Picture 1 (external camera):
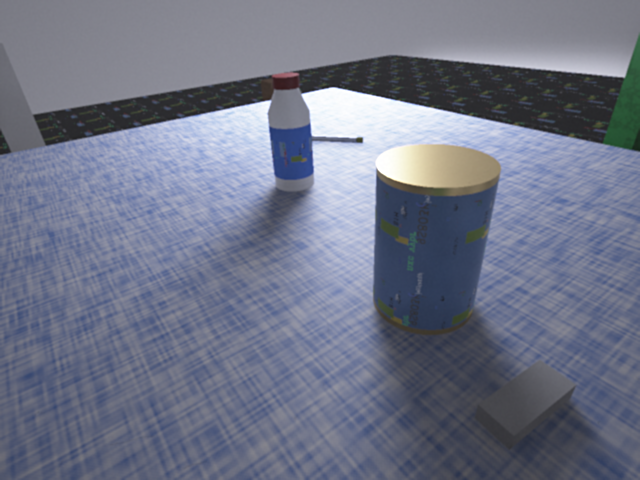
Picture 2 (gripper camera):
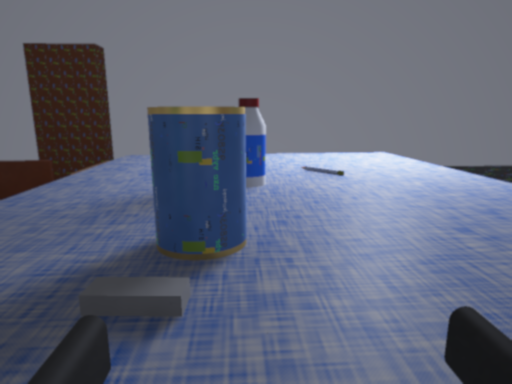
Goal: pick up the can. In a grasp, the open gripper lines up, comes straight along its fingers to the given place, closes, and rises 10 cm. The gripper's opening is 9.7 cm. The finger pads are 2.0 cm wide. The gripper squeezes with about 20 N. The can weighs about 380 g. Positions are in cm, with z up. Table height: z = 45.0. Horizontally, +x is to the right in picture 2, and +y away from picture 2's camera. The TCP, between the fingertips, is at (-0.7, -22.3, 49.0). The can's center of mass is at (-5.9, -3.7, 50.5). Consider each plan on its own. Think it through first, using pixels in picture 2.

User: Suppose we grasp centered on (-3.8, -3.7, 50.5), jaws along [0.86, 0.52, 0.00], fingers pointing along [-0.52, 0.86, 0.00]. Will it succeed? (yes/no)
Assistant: Open fingertips: (166, 184) and (275, 173)
Their height above the table: 5.5 cm
Way in: a finger hits the can at (170, 194).
Answer: no

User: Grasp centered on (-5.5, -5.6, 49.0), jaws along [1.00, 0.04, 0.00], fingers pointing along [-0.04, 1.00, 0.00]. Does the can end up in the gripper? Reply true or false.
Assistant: Open fingertips: (136, 202) and (265, 201)
Their height above the table: 4.0 cm
Way in: clear.
The fingers overlap it by 1.7 cm from their tips.
They meet a corner or a slope.
That's too steep for friction to hold.
Answer: false
